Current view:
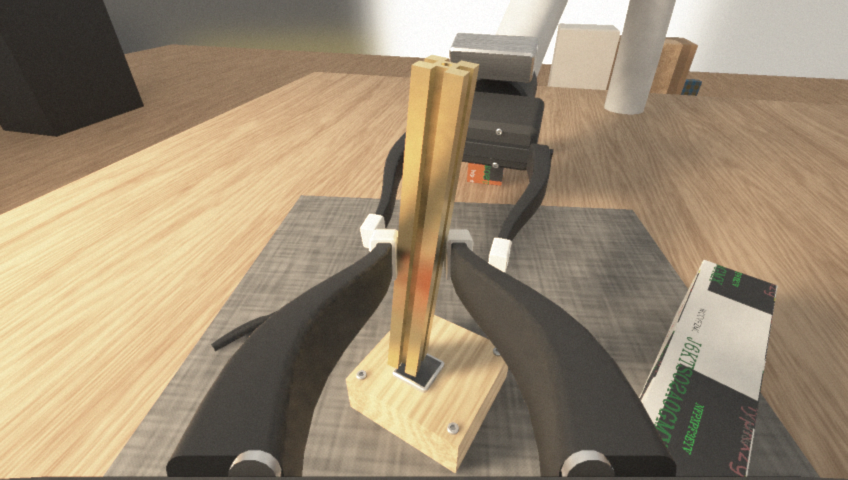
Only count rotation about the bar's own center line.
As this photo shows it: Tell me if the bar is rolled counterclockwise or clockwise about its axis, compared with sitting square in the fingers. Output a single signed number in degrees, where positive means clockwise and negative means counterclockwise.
23

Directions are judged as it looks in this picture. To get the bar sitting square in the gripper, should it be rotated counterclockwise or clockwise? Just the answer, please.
Counterclockwise

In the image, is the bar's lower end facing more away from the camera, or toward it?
Away

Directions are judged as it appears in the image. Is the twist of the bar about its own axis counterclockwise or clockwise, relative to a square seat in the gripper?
Clockwise
